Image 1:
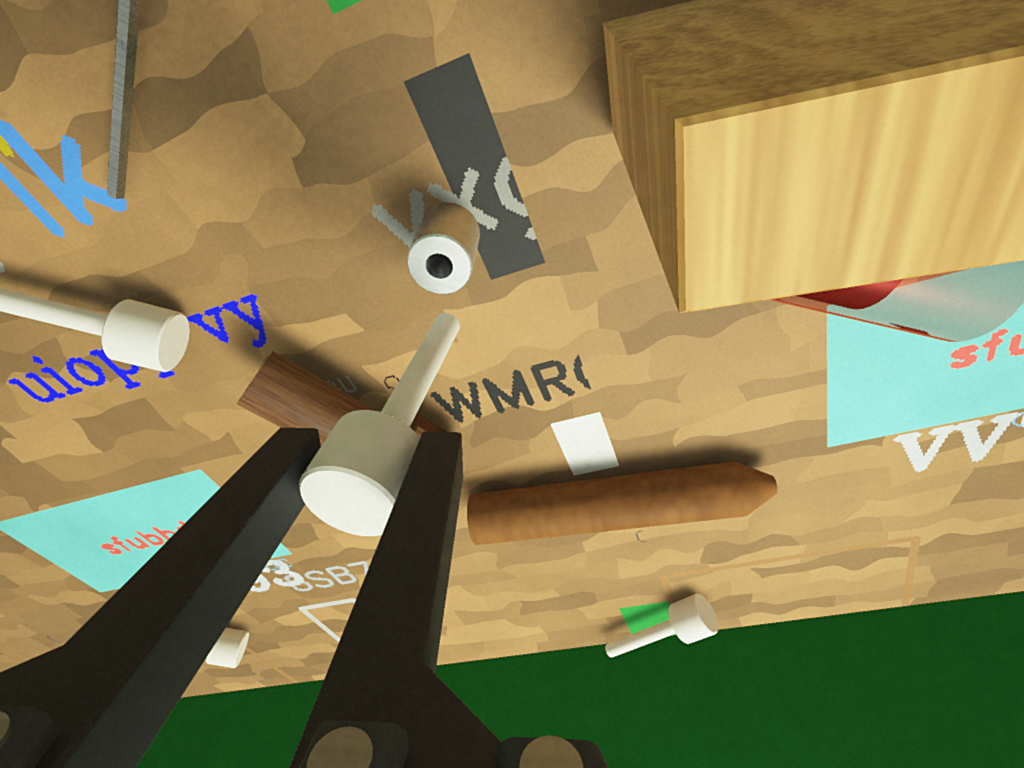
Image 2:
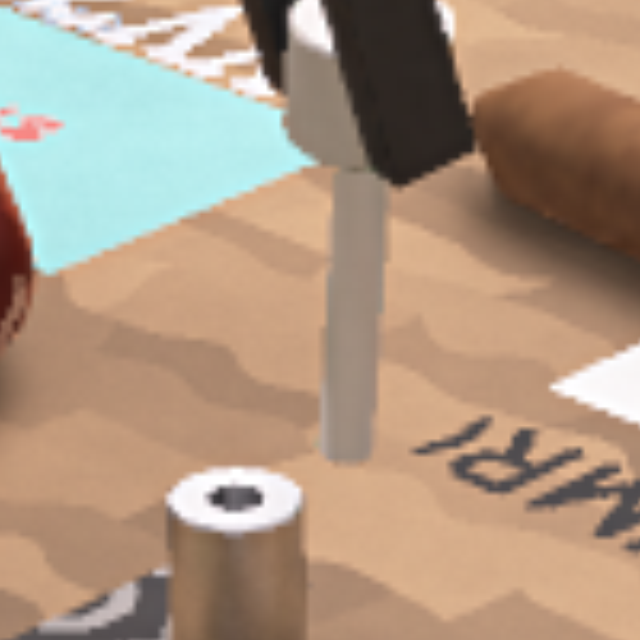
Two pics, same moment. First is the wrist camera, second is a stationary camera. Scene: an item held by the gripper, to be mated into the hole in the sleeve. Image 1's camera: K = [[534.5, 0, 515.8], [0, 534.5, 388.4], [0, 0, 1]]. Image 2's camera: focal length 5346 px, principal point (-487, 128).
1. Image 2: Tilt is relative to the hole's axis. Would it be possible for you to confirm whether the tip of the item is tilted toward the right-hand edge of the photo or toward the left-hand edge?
It is tilted toward the left-hand edge.
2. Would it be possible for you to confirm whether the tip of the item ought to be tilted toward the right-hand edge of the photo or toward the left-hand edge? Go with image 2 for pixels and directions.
It ought to be tilted toward the right-hand edge.
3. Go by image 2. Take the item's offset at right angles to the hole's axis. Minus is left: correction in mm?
-11.4 mm
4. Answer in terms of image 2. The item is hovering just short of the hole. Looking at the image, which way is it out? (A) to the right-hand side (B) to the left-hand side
A
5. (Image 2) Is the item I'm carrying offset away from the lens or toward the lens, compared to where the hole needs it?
It's offset away from the lens.
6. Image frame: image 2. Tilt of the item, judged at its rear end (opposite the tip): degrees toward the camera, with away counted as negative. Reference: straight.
8°
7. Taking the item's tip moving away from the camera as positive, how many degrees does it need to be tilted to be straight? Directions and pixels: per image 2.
-8°
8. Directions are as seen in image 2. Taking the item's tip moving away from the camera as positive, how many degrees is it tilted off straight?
8°
